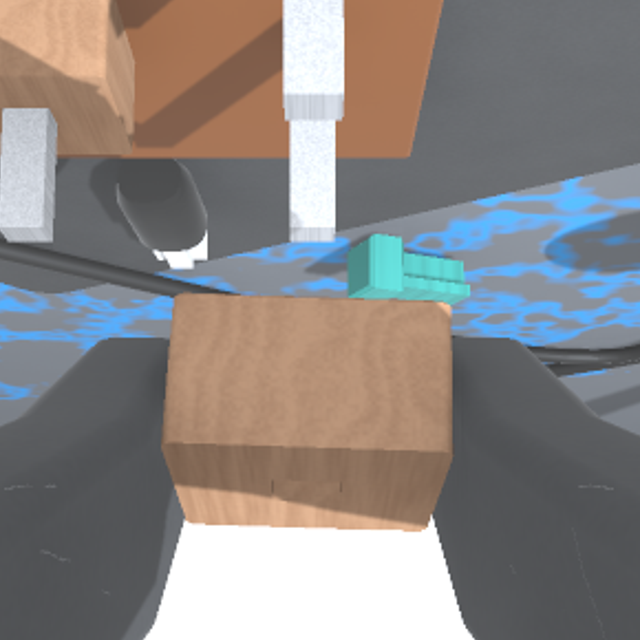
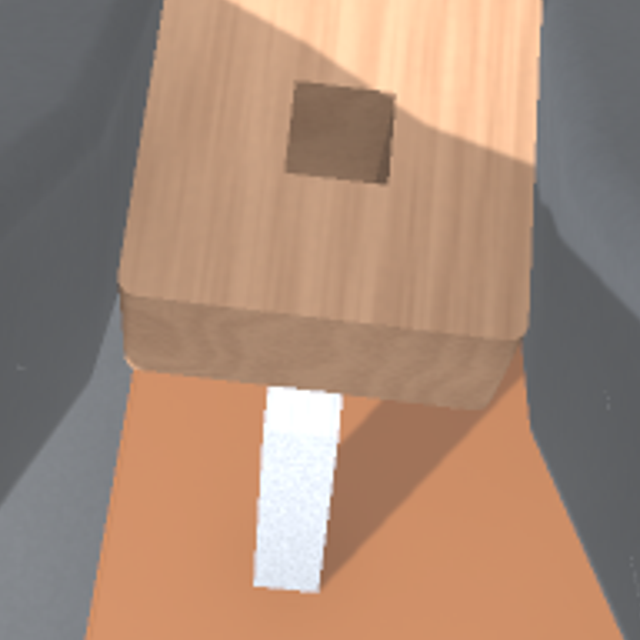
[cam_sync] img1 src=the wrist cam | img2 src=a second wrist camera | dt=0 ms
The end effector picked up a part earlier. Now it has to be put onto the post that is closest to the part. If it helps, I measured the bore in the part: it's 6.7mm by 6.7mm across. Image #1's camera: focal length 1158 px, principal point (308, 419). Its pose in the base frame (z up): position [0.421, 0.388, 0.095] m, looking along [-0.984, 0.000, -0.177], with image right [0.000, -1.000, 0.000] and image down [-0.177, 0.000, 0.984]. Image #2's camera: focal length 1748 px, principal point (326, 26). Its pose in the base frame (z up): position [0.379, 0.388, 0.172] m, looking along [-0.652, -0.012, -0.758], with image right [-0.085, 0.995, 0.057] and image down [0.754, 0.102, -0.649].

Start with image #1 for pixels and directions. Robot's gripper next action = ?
Swing the part's rear end 11° away from the camera, pivoting on its leading end. Then push it straight on.
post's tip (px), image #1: (313, 107)
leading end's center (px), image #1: (311, 353)
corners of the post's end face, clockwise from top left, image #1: (283, 94), (344, 94), (342, 120), (284, 120)
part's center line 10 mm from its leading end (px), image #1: (308, 447)
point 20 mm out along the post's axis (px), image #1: (313, 292)
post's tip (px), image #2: (304, 399)
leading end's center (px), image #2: (324, 220)
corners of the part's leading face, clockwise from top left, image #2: (174, 46), (508, 86), (490, 413), (121, 369)
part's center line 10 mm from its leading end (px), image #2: (335, 162)
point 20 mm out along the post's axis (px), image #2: (317, 268)
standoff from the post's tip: 26 mm
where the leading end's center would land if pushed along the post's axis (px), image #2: (307, 400)
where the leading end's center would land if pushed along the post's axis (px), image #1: (311, 107)
